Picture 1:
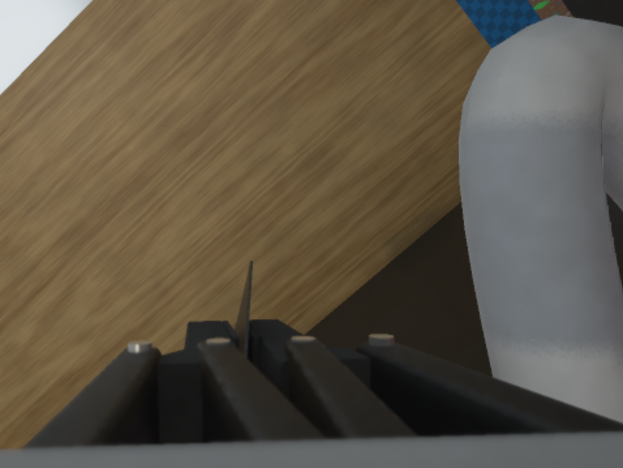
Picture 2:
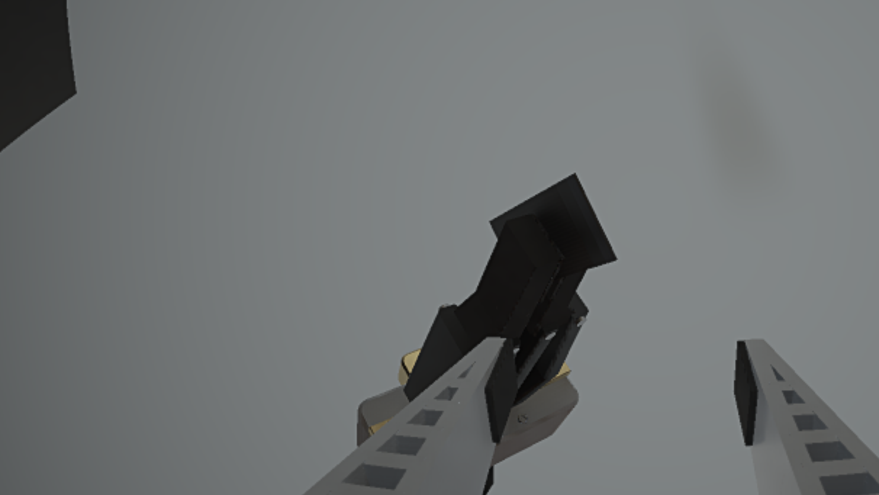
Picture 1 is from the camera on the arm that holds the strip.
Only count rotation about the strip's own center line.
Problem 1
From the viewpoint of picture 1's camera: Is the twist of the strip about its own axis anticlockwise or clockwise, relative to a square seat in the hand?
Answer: Clockwise
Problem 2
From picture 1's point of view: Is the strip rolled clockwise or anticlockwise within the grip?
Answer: Clockwise
